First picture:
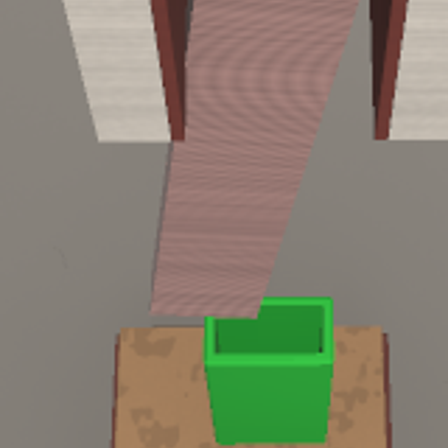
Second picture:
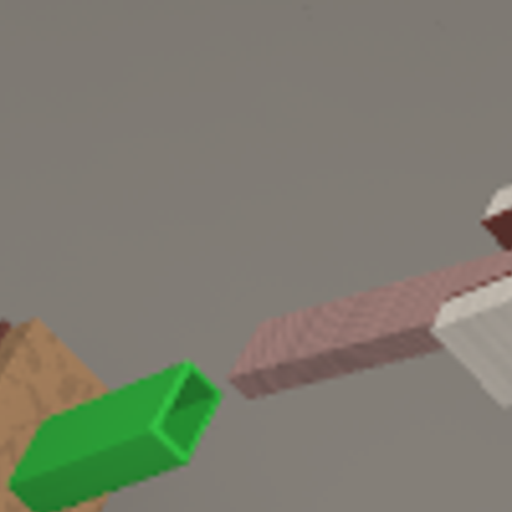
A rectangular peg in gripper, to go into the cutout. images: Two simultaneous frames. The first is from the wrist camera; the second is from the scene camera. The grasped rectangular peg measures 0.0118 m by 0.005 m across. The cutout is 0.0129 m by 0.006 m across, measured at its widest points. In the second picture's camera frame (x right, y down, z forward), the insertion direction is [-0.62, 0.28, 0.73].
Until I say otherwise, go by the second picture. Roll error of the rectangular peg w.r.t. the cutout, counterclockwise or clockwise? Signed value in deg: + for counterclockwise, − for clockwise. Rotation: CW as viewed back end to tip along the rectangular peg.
0
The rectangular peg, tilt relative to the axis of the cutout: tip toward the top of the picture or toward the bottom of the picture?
Up
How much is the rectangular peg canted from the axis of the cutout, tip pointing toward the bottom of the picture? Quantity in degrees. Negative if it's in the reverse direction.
-4
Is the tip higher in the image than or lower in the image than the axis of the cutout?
Higher
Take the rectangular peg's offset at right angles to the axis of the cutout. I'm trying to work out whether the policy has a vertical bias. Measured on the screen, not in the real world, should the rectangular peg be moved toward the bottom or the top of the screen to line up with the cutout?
Bottom
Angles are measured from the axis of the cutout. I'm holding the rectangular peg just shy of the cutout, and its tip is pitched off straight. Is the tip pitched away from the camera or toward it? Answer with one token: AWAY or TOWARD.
AWAY
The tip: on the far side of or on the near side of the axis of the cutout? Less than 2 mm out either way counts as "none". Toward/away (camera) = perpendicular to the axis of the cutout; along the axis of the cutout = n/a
Far side
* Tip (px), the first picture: [203, 295]
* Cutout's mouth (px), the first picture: [268, 329]
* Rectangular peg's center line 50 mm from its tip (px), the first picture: [252, 79]
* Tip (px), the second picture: [254, 360]
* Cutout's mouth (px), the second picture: [188, 411]
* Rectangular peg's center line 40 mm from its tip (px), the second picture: [431, 311]
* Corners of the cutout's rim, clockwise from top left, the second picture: [191, 368], [217, 394], [185, 454], [159, 428]
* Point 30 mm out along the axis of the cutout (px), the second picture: [323, 358]
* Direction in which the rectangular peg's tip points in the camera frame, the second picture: [-0.57, 0.19, 0.80]
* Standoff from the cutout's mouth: 10.8 mm
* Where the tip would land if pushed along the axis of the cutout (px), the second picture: [207, 379]
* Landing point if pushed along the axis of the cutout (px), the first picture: [208, 327]
